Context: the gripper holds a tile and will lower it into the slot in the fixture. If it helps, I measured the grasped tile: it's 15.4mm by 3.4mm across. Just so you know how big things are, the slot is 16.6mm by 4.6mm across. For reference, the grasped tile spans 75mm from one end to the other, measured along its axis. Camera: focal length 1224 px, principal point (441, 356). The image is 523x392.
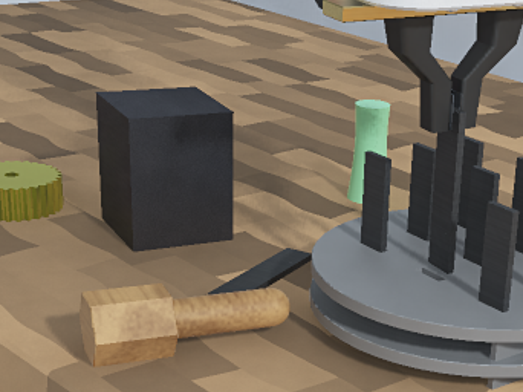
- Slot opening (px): (430, 274)
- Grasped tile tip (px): (440, 267)
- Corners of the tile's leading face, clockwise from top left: (428, 262), (434, 261), (453, 272), (447, 274)
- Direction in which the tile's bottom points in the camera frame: [-0.07, 0.89, 0.45]
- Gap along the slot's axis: 1.8 mm
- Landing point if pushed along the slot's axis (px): (440, 271)
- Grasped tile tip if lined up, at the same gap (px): (430, 270)
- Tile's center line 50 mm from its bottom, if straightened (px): (449, 161)
